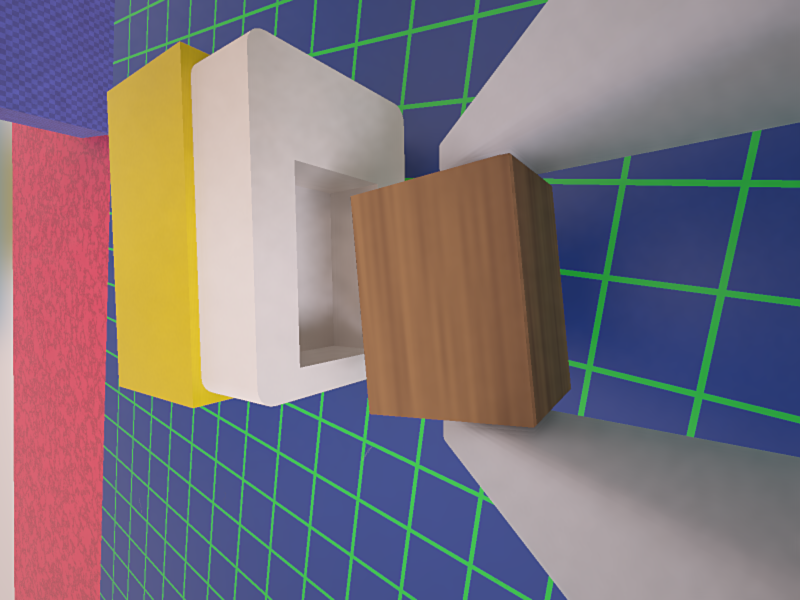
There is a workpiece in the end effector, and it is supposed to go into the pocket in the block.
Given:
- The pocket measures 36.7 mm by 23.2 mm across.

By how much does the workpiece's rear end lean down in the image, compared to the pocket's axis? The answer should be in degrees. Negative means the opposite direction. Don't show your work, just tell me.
-5

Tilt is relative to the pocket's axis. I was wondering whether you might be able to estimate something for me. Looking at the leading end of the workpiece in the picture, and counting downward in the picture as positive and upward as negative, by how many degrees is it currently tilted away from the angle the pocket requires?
+5°

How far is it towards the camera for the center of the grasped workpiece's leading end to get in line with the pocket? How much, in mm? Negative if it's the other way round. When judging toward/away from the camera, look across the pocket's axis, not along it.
2

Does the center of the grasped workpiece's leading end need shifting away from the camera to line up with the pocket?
no

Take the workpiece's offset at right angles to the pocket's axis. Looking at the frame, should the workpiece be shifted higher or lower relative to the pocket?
Higher

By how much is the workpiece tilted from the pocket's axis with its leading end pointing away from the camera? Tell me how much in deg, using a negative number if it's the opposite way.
-3

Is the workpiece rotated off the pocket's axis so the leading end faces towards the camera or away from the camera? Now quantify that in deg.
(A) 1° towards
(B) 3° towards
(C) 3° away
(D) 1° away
B

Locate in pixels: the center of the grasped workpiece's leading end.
(396, 302)

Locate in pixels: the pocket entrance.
(342, 266)

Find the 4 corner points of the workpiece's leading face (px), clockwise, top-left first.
(349, 196), (418, 214), (433, 385), (368, 414)

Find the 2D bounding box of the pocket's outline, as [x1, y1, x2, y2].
[294, 159, 380, 367]

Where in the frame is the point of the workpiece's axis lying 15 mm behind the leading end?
(470, 295)

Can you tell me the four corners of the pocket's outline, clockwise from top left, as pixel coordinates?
(294, 159), (377, 184), (380, 350), (299, 367)

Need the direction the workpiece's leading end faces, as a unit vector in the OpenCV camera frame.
[-0.83, 0.08, 0.55]

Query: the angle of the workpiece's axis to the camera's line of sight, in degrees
56

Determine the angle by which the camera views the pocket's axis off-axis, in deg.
47

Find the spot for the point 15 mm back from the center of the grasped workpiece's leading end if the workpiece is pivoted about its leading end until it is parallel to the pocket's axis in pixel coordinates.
(468, 302)

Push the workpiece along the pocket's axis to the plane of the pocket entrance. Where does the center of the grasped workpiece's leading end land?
(350, 301)
